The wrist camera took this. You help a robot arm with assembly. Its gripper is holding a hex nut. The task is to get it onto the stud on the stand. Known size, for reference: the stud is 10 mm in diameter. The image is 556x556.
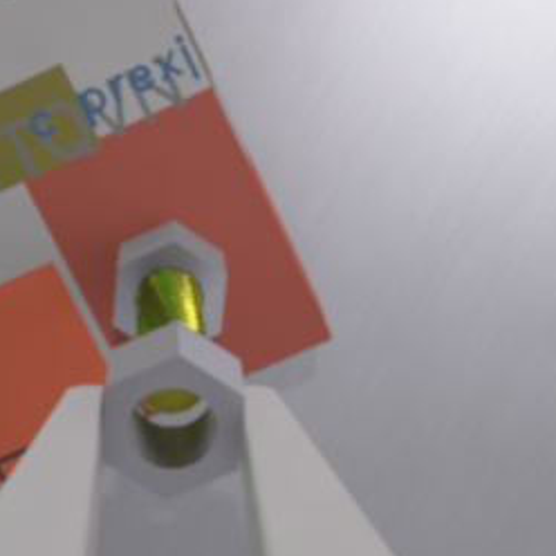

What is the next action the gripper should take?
It's lined up and straight, so slide it straight on.

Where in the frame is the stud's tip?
(171, 380)

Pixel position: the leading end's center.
(171, 388)

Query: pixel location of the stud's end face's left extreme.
(133, 381)

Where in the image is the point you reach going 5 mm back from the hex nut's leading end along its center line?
(172, 411)

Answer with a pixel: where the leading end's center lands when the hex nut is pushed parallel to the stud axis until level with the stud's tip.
(171, 380)

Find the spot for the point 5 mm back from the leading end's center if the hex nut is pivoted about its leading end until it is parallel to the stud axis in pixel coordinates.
(172, 411)
